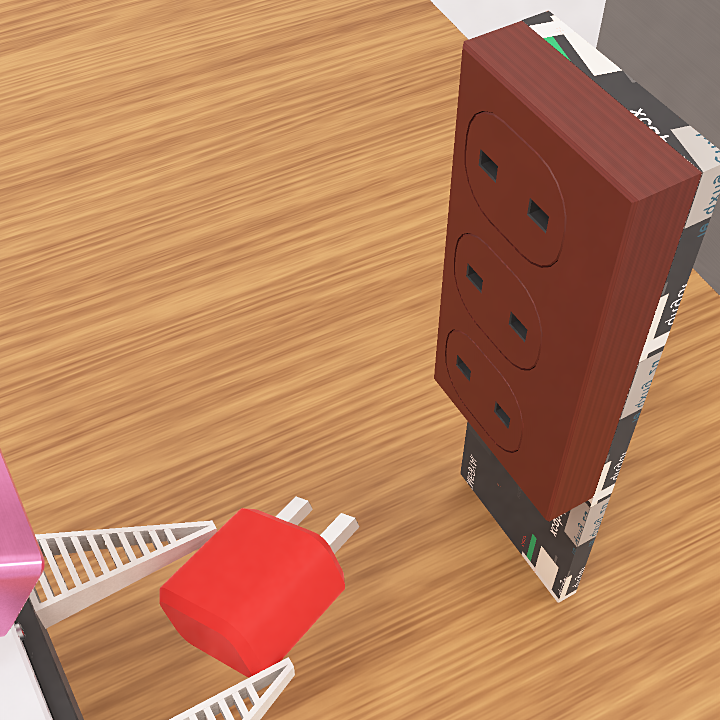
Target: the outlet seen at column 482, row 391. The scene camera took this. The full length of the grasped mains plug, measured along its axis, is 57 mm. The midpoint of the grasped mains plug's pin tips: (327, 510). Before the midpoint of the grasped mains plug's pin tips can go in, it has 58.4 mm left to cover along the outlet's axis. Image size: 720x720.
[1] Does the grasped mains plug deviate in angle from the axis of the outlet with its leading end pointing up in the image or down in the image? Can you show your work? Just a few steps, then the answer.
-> Leading end at (327, 510)
50 mm back along its center line: (220, 622)
If it were straight, that would be at (186, 581)
The difference has a component of 50.7 px down in the image
At about 3.32 px/mm, that's 50.7 / 3.32 = 15.3 mm
Its rear end leans asin(15.3 / 50) = 18° that way, so its leading end points up in the image
Answer: up

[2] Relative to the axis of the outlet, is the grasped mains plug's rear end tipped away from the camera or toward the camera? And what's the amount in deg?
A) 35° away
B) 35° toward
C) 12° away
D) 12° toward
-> D

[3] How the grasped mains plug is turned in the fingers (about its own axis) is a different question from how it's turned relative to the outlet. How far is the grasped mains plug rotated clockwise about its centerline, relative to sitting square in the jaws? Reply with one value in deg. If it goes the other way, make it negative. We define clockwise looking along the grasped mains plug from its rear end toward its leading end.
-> -27

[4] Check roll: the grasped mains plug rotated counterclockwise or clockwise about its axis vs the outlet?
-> counterclockwise

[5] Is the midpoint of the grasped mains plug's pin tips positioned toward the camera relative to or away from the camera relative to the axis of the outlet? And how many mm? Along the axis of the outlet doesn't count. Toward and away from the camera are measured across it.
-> 20.9 mm away

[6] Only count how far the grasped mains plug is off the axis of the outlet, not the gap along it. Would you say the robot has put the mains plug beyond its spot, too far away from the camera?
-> Yes
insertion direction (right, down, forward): [0.86, -0.39, 0.31]
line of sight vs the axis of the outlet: 66°
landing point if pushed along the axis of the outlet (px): (477, 434)
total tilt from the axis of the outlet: 21°
